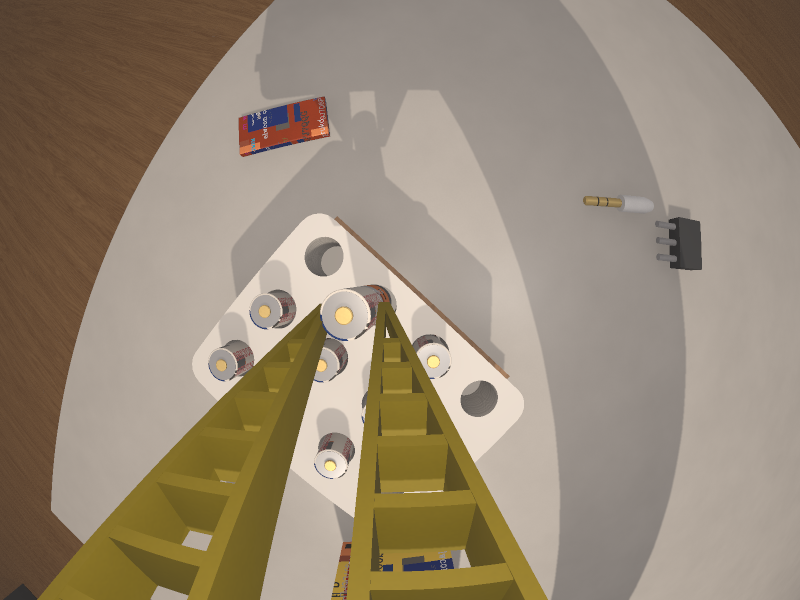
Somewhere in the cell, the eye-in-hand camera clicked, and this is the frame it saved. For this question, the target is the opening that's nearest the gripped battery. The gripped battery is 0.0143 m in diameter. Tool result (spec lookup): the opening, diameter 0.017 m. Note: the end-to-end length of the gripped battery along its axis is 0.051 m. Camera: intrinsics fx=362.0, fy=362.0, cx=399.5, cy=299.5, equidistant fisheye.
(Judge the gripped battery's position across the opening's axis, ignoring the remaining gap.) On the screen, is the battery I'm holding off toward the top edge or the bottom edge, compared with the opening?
top

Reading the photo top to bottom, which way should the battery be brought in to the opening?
Toward the bottom

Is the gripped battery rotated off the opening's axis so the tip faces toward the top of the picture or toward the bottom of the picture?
Up

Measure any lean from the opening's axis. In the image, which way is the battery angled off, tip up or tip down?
Tip up

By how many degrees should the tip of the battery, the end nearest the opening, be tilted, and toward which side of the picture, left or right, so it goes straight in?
6° to the left

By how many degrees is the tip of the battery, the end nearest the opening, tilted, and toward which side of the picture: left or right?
6° to the right

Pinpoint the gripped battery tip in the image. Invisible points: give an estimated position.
(374, 302)

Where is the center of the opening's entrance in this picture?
(376, 305)

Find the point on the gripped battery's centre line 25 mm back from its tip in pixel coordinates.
(362, 307)

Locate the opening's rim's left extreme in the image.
(356, 305)

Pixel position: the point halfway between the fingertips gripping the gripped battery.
(354, 309)

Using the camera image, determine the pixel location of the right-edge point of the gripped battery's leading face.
(391, 302)

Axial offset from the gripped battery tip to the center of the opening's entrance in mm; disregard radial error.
Can't tell exactly from nearly end-on: probably 0 to 10 mm. A look from the side would settle it.

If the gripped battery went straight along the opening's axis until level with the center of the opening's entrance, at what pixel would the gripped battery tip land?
(375, 301)
